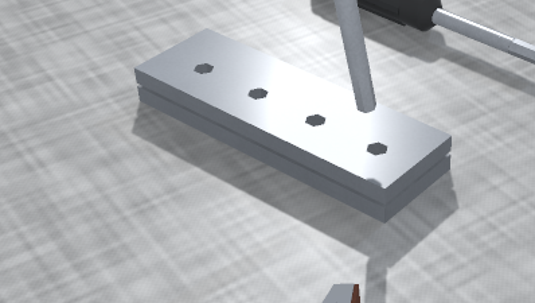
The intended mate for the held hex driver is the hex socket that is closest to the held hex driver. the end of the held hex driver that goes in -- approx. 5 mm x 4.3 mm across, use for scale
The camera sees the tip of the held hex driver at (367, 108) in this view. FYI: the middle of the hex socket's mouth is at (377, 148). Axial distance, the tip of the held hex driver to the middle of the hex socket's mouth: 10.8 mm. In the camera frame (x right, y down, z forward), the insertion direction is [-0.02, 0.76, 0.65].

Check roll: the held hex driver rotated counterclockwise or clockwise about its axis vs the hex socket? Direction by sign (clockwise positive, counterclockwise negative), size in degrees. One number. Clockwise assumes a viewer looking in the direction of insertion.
2
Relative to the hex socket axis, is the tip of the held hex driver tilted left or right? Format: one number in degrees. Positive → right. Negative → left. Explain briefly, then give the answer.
Tip at (367, 108)
20 mm back along its center line: (352, 37)
If it were straight, that would be at (366, 35)
The difference has a component of 13.8 px left
At about 4.33 px/mm, that's 13.8 / 4.33 = 3.2 mm
Its back end leans asin(3.2 / 20) = 9° that way, so its tip points right
Final answer: 9
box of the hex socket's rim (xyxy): [366, 142, 387, 155]
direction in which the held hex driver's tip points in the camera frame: [0.13, 0.73, 0.67]
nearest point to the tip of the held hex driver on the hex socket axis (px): (377, 112)
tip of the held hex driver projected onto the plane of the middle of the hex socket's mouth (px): (367, 144)
